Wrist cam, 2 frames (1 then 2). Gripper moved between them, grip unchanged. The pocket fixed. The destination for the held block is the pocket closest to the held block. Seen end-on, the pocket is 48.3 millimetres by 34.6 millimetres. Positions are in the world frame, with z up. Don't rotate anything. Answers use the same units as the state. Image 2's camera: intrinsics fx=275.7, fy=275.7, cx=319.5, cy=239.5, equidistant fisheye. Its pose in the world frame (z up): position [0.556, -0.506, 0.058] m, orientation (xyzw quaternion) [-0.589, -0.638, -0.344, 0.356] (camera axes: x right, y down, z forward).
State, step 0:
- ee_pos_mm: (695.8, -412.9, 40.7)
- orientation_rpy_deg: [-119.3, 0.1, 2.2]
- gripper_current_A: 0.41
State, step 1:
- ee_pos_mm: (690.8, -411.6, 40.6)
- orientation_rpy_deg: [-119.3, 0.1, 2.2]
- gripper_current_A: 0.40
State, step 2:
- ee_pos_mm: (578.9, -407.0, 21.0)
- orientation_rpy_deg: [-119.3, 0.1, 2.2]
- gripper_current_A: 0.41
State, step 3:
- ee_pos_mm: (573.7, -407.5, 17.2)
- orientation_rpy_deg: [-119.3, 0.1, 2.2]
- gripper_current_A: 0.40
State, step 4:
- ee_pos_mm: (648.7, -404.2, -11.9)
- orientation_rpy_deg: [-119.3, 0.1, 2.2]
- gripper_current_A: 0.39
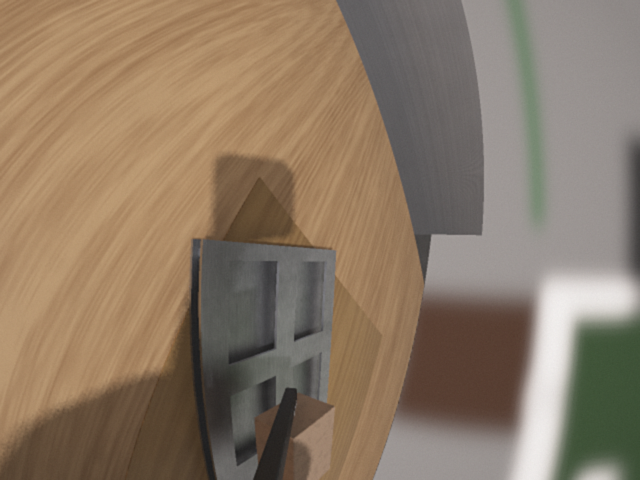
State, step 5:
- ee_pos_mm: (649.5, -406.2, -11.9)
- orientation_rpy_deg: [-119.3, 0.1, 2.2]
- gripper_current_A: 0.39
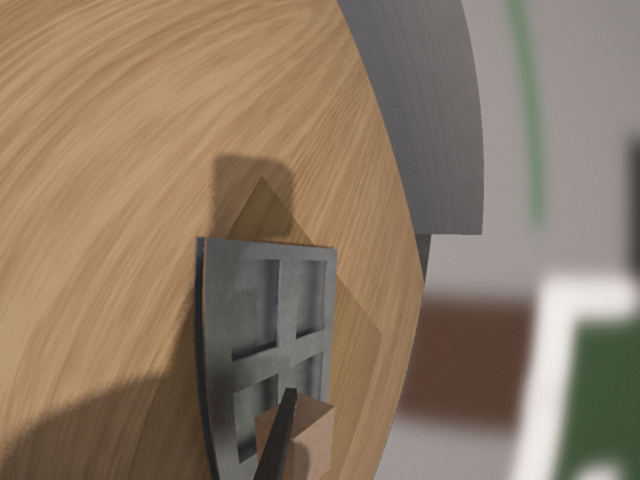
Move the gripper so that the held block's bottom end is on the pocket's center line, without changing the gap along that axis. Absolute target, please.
(648.6, -400.5, -11.9)
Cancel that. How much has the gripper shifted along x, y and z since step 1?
(-41.3, 5.4, -52.5)
